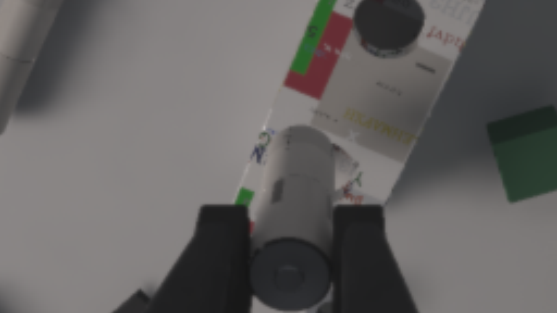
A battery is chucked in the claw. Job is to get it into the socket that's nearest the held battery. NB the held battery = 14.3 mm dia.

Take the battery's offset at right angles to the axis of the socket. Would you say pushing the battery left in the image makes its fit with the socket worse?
Yes
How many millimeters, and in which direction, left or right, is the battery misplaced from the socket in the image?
5.1 mm, left
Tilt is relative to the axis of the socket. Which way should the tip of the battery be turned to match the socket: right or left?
Right
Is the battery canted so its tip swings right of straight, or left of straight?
Left
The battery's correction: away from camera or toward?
Away from the camera.
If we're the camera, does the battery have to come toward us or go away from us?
away from us
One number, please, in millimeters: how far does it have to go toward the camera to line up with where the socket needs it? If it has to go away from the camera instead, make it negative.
-7.7 mm
